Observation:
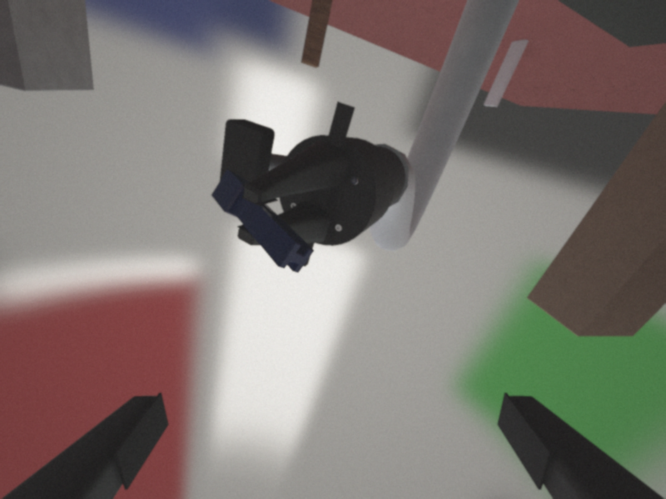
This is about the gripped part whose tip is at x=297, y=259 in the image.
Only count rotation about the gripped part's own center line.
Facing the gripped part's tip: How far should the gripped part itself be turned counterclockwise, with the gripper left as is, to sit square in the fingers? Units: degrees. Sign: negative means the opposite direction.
25
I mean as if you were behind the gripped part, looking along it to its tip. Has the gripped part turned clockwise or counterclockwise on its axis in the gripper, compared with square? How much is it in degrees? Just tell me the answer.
25° counterclockwise
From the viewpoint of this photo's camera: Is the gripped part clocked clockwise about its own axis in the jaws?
yes
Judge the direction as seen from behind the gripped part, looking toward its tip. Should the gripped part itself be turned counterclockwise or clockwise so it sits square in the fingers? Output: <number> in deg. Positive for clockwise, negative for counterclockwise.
25
